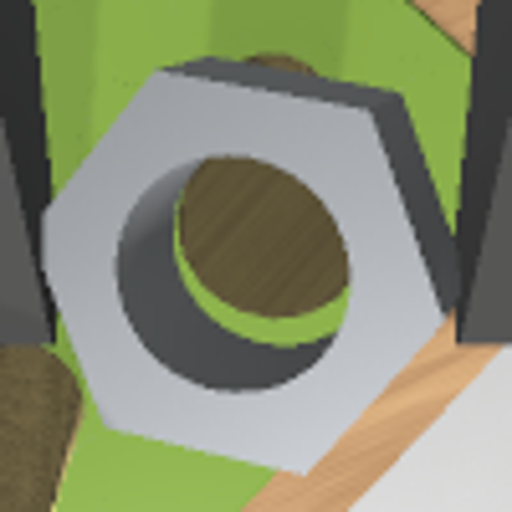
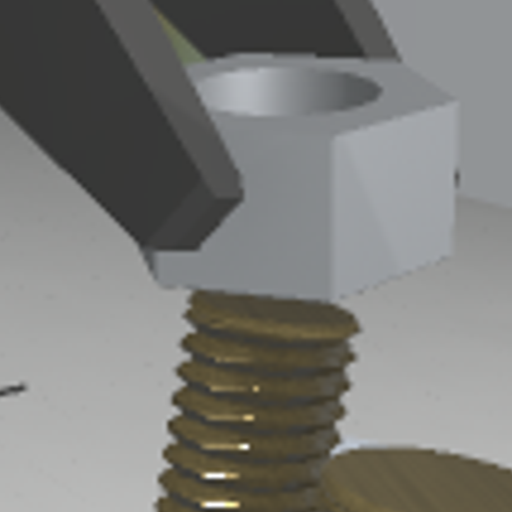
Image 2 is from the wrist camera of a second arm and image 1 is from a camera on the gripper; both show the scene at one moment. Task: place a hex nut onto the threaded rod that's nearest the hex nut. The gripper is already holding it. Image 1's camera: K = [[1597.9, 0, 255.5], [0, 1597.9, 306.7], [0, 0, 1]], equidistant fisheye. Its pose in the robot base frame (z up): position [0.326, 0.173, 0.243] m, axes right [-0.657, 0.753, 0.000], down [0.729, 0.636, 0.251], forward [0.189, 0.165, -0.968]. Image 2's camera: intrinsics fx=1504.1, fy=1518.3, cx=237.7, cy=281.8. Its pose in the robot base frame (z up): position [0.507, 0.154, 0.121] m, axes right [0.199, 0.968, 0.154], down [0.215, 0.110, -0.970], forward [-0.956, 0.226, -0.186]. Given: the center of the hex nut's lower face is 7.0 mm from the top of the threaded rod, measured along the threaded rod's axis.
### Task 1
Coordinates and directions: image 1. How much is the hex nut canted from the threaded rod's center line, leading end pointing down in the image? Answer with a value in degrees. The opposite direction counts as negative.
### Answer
1.3

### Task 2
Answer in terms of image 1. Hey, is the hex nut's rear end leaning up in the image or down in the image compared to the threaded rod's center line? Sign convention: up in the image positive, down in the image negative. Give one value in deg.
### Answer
1.3

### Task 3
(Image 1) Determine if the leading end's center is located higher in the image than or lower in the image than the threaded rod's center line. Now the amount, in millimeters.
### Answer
0.1 mm higher
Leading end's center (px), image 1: (277, 239)
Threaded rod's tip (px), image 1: (275, 225)
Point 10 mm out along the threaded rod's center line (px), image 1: (277, 246)
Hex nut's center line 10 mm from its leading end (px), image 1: (251, 259)
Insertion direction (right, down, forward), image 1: [0.00, -0.25, 0.97]
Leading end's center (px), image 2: (284, 242)
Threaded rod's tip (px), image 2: (274, 305)
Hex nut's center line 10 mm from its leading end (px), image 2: (284, 154)
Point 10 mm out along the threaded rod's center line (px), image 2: (289, 215)
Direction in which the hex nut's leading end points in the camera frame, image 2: [0.01, 0.93, 0.36]
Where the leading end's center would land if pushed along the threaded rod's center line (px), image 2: (274, 304)
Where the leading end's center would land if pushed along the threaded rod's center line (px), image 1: (276, 224)
